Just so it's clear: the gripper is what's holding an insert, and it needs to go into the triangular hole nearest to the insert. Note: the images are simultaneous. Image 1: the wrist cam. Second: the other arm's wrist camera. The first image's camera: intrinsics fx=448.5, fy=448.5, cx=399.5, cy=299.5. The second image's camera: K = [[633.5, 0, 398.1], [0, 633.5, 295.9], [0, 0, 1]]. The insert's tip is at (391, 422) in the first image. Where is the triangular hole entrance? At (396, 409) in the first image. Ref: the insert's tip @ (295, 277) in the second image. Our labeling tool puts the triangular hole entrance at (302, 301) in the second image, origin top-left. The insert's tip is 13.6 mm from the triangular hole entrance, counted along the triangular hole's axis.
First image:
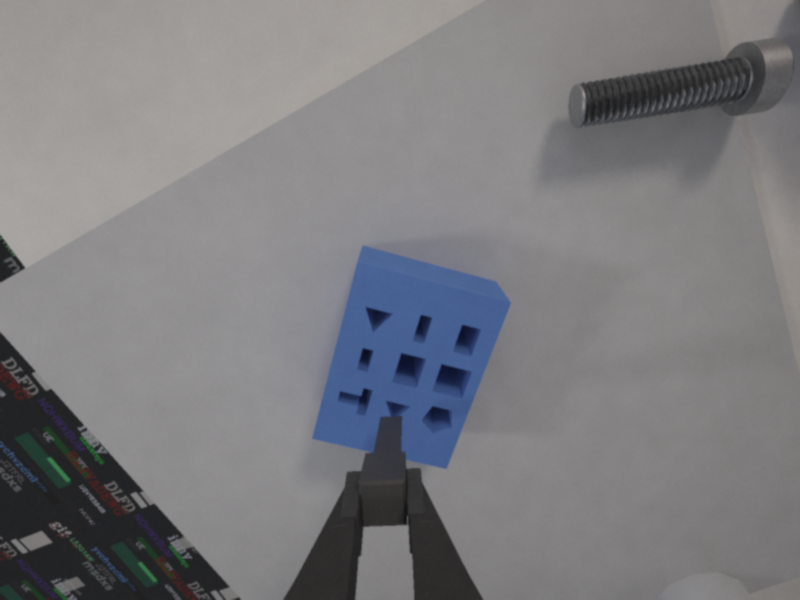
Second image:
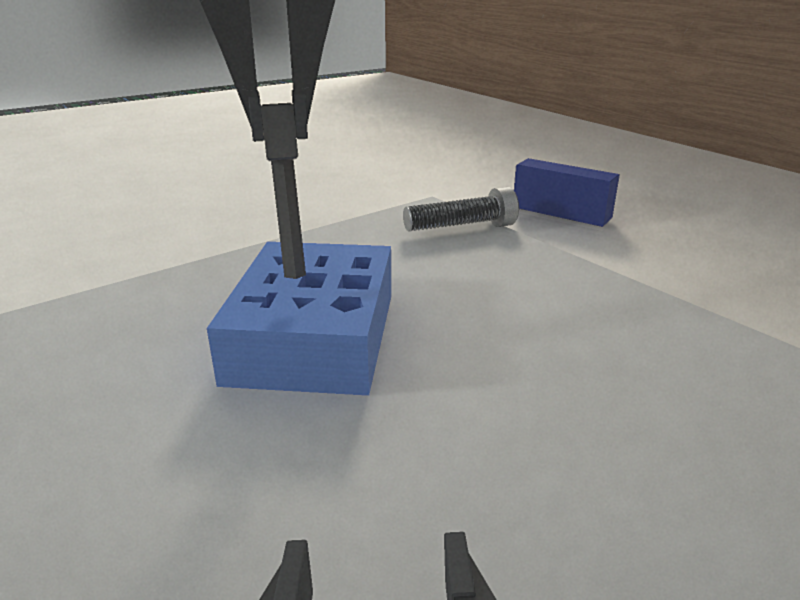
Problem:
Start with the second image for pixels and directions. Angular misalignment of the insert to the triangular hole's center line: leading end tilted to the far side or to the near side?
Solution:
near side

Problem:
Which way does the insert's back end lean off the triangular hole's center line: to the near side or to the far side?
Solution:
far side

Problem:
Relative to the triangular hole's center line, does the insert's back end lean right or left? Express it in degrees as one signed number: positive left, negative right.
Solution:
1

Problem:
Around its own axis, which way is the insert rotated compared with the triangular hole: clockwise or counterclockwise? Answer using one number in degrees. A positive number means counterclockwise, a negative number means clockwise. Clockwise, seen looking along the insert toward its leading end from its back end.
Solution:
18

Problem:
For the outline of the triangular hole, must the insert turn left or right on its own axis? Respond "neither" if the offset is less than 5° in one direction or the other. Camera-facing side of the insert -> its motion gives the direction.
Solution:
left

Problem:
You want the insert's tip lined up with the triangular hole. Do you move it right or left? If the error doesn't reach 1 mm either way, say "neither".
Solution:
right

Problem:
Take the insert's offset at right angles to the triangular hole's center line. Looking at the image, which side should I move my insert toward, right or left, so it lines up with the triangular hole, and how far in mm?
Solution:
Right, 2.4 mm

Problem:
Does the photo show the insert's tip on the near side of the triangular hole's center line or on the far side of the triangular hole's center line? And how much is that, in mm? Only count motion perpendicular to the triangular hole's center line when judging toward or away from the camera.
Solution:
far side, 1.4 mm

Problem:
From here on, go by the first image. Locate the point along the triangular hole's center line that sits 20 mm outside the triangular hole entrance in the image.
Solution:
(396, 432)

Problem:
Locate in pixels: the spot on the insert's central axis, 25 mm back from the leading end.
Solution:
(389, 439)

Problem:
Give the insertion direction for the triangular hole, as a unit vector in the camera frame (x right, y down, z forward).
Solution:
[-0.01, -0.34, 0.94]

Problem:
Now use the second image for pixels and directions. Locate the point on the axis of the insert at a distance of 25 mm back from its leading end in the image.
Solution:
(290, 228)

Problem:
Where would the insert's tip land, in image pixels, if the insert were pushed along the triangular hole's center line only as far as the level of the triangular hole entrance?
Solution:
(297, 300)

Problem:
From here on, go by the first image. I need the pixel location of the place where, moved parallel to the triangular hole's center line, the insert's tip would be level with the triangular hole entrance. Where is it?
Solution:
(391, 407)

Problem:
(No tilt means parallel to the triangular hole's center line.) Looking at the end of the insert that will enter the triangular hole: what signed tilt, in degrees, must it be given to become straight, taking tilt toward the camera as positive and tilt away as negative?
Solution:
18°

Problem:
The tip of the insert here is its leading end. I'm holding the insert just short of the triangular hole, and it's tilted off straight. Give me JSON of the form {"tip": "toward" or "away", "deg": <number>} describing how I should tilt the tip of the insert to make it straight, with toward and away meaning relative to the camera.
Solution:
{"tip": "toward", "deg": 18}
